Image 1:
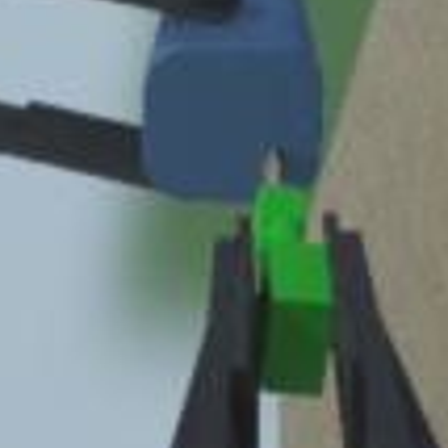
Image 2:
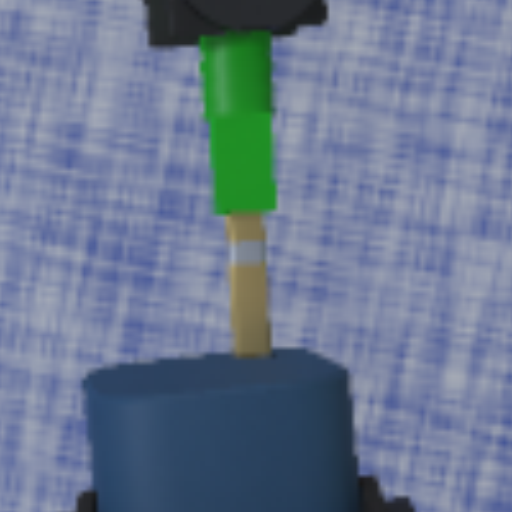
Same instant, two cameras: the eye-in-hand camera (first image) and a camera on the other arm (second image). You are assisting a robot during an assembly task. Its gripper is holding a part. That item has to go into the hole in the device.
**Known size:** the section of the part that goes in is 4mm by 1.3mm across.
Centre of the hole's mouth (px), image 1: (276, 165)
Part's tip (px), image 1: (271, 162)
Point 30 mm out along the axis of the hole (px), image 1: (284, 254)
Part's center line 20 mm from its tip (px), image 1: (279, 223)
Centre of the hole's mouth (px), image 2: (256, 356)
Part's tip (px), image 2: (252, 355)
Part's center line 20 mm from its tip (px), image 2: (241, 163)
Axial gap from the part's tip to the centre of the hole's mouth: 0.2 mm
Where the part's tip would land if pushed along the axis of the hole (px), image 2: (252, 357)
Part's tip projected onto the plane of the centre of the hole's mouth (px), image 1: (271, 161)
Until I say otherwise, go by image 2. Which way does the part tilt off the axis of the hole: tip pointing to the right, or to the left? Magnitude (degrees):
Left, 2 deg
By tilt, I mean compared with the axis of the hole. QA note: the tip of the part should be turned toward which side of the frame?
Right
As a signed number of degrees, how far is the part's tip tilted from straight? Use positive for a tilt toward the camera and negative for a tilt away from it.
+2°
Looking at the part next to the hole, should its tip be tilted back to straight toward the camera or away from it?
Its tip should be tilted back away from the camera.
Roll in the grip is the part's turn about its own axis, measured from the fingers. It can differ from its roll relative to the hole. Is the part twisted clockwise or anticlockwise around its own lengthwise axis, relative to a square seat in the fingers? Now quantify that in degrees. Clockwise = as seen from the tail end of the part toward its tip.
Hard to tell from this view: somewhere between 18 deg clockwise and 19 deg anticlockwise. I'd look again from closer, or from another side.
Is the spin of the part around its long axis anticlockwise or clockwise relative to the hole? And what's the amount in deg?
Can't tell exactly from this view: somewhere between 28 deg clockwise and 8 deg anticlockwise. A closer look or another angle would help.
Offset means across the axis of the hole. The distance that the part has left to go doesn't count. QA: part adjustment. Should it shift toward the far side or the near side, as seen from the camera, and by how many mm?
Far side, 1.0 mm
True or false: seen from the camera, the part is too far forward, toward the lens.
True
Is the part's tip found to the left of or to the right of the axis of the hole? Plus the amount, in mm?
Left, 0.4 mm
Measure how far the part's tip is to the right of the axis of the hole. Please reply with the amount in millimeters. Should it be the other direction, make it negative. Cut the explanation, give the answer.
-0.4
